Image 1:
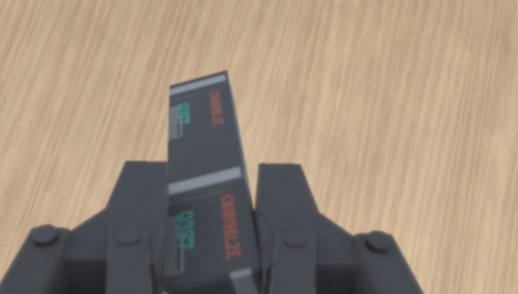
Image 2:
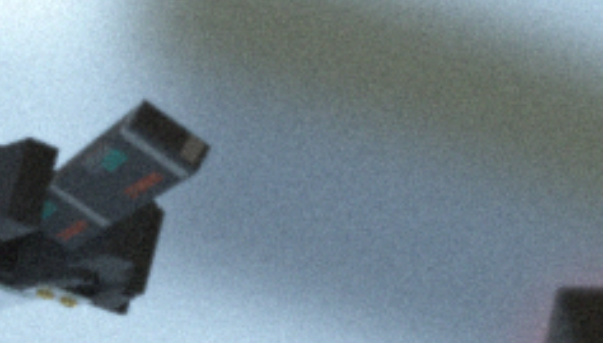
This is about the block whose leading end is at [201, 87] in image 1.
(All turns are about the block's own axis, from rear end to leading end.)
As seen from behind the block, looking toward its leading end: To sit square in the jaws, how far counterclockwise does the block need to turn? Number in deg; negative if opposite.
-16
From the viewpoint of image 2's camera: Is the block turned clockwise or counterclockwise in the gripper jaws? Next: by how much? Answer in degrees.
clockwise, 16°
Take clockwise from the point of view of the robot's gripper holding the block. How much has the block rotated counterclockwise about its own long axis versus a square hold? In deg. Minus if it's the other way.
16
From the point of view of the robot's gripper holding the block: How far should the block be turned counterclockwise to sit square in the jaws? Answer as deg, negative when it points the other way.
-16
